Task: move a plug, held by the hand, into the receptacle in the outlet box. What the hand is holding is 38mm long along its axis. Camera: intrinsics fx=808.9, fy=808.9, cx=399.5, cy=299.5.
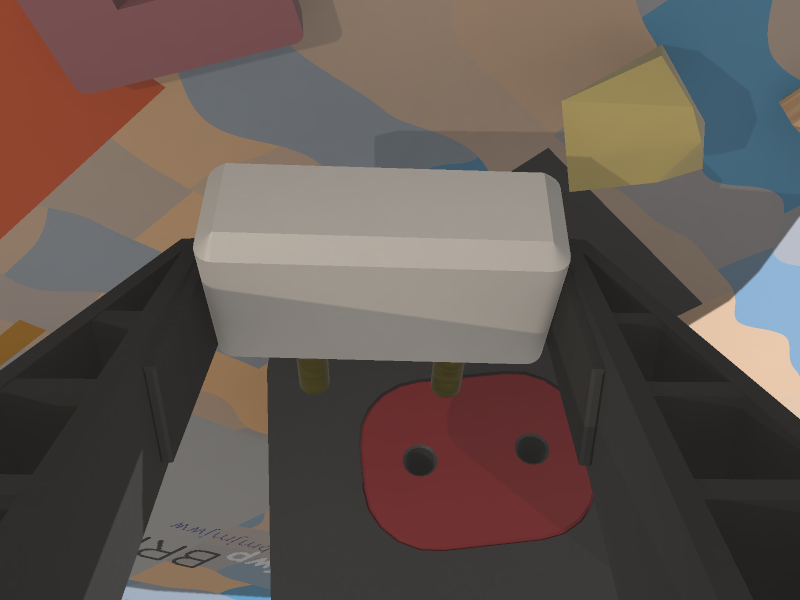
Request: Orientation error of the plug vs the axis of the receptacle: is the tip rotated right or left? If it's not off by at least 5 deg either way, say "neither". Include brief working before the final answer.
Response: Tip at (380, 385)
30 mm back along its center line: (383, 252)
If it were straight, that would be at (375, 251)
The difference has a component of 7.7 px right
At about 8.61 px/mm, that's 7.7 / 8.61 = 0.9 mm
Its back end leans asin(0.9 / 30) = 2° that way, so its tip points left
Answer: neither
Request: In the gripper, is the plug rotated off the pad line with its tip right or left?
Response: Left
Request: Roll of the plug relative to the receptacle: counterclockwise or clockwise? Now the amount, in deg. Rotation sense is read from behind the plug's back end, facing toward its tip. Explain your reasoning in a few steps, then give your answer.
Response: Across its tip, its midline runs from (300, 383) to (459, 387)
Matched to the receptacle, that would run from (300, 391) to (458, 378)
So it's rolled about 7° clockwise
Answer: 7 deg clockwise
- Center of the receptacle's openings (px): (476, 454)
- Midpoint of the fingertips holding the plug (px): (383, 280)
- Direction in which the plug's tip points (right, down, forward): [-0.03, 0.60, 0.80]
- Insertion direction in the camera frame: [0.00, 0.60, 0.80]
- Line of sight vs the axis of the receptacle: 26 deg
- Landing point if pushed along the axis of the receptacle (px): (382, 453)
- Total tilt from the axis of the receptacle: 2 deg
